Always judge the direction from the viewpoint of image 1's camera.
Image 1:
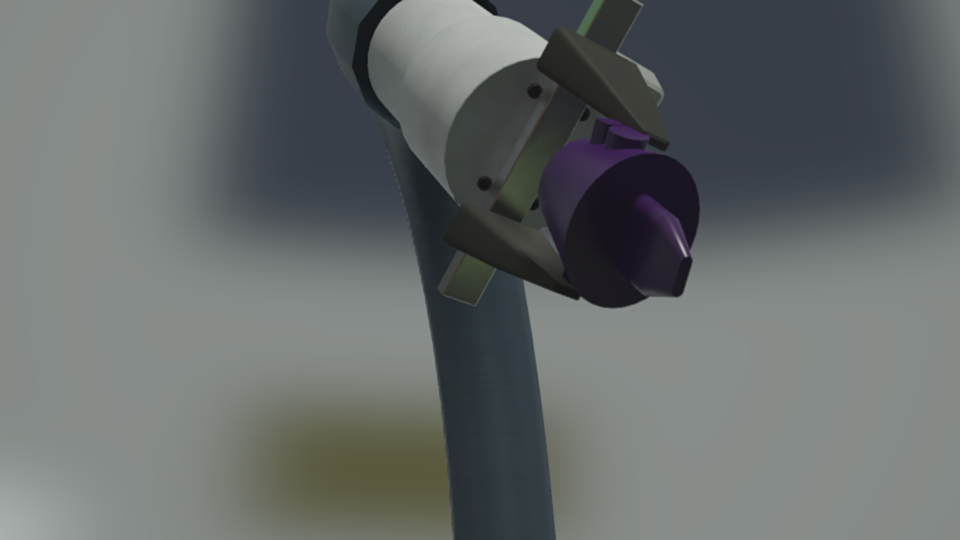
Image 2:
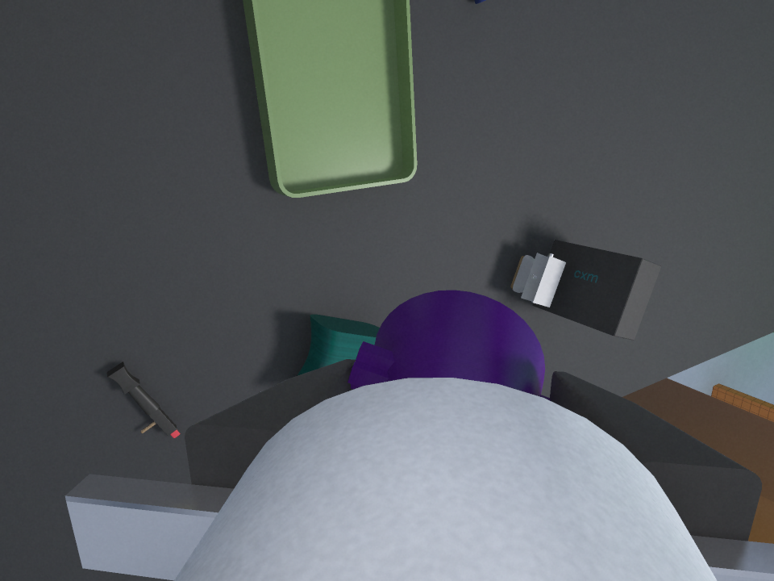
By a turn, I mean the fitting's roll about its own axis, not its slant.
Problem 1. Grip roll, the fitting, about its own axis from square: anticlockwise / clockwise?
anticlockwise

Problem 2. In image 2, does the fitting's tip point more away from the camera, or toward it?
away
